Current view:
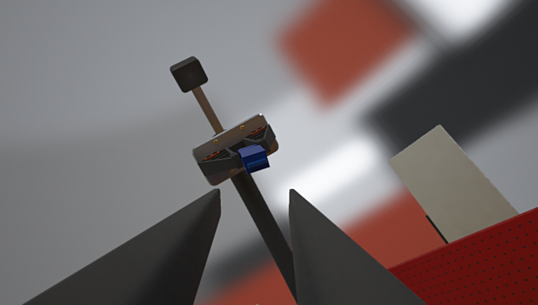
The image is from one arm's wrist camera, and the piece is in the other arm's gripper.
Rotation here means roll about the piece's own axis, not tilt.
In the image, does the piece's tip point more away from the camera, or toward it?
toward
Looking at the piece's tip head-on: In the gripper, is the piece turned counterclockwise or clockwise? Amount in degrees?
clockwise, 11°
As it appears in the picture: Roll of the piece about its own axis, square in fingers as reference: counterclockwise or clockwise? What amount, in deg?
clockwise, 11°
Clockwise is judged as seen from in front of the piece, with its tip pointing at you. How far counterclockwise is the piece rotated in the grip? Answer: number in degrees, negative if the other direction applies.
-11
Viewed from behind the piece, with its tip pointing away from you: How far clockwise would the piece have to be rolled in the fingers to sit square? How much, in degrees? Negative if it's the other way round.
+11
